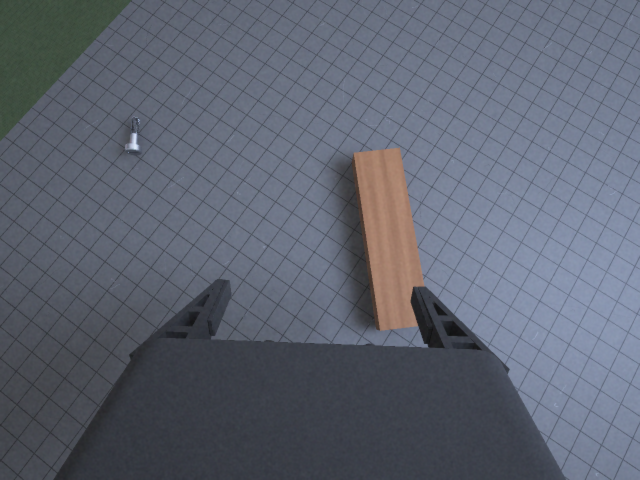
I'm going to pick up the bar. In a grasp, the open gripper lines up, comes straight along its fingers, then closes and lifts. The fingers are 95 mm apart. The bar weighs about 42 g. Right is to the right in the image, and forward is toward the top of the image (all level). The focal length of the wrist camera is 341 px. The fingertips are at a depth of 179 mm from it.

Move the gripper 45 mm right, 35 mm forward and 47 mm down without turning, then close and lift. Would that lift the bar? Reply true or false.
true

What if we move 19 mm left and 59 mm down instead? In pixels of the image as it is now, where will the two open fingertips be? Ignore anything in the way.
[225, 292] and [361, 297]

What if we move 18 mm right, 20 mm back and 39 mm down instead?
[273, 323] and [424, 329]

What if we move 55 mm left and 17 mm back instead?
[122, 320] and [306, 327]

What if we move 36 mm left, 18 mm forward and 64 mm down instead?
[204, 267] and [336, 272]

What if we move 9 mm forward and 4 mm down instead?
[233, 271] and [408, 277]

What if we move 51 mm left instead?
[134, 287] and [314, 293]

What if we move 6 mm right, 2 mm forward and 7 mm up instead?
[240, 282] and [427, 289]

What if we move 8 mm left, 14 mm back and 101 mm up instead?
[79, 322] and [495, 338]
